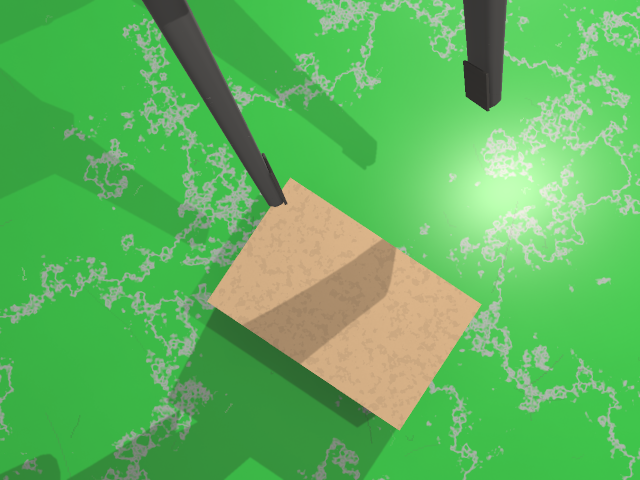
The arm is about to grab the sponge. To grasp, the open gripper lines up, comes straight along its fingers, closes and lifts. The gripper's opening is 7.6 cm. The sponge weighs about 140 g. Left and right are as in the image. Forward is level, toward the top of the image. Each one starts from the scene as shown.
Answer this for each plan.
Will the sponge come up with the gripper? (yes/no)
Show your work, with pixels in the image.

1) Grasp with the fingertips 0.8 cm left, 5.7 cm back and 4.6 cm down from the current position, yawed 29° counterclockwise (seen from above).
Open fingertips: (300, 364) and (397, 230)
Their height above the table: 1.3 cm
Way in: clear.
The fingers overlap it by 2.7 cm from their tips.
Width at the pads: 6.4 cm
Once gripped, the pads press on it head-on.
Weight: about 140 g
Center of mass: (342, 299)
The pads can hold that.
Answer: yes

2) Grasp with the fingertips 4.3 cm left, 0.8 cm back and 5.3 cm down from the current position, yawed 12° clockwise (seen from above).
Open fingertips: (197, 208) and (352, 174)
Their height above the table: 0.7 cm
Way in: clear.
The fingers overlap it by 0.8 cm from their tips.
They meet a corner or a slope.
That's too steep for friction to hold.
Answer: no

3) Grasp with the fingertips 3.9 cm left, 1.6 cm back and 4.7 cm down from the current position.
Open fingertips: (208, 241) and (357, 172)
Their height above the table: 1.2 cm
Way in: clear.
The fingers overlap it by 1.6 cm from their tips.
They meet a corner or a slope.
That's too steep for friction to hold.
Answer: no
